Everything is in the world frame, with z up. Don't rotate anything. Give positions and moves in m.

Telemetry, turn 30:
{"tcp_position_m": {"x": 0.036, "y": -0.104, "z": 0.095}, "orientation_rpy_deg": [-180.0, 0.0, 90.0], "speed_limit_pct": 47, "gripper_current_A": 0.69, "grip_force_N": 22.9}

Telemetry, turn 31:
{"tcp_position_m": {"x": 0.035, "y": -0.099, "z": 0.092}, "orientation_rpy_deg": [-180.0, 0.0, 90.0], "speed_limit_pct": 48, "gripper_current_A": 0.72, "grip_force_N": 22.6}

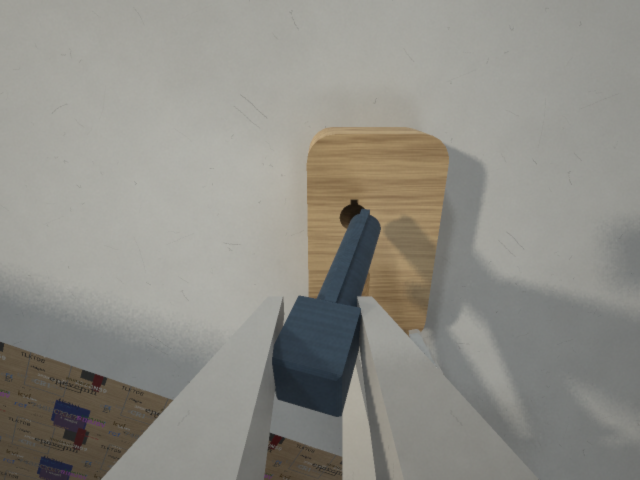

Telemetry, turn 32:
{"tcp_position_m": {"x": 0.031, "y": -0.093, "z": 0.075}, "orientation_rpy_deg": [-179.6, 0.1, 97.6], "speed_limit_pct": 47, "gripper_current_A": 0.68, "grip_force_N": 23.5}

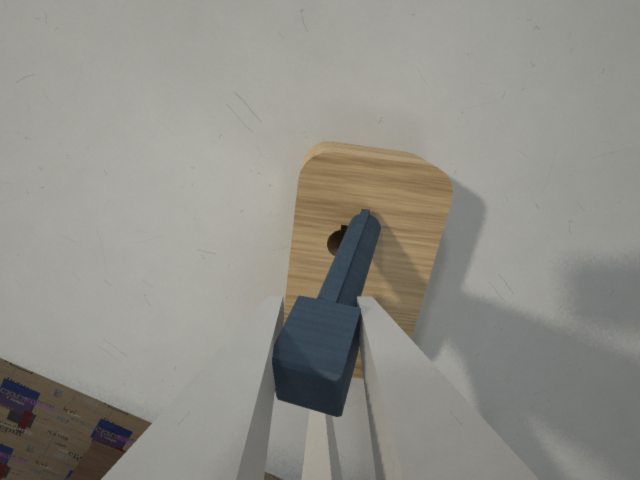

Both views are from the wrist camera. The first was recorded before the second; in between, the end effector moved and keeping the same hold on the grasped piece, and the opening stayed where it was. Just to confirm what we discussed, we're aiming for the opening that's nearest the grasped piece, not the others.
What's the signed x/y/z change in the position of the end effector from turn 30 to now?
{"x": -0.005, "y": 0.011, "z": -0.020}
